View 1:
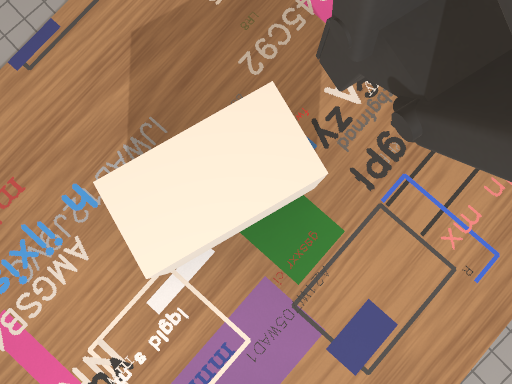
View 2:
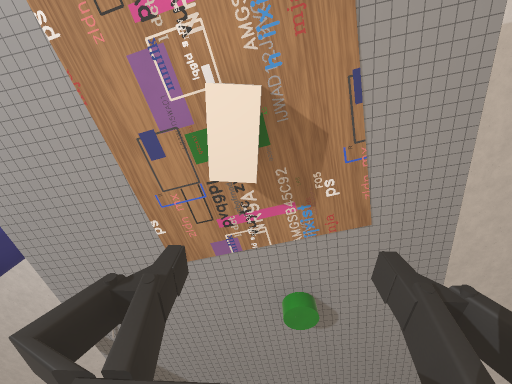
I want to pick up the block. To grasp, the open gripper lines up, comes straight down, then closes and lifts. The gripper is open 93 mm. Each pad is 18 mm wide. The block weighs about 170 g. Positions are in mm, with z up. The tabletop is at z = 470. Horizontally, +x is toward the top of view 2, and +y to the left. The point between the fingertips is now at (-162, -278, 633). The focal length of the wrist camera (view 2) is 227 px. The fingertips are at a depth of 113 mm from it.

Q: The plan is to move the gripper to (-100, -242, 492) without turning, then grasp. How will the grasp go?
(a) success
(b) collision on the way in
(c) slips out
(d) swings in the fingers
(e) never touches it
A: a

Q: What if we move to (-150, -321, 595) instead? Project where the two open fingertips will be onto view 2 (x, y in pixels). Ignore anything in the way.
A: (271, 203) and (424, 206)
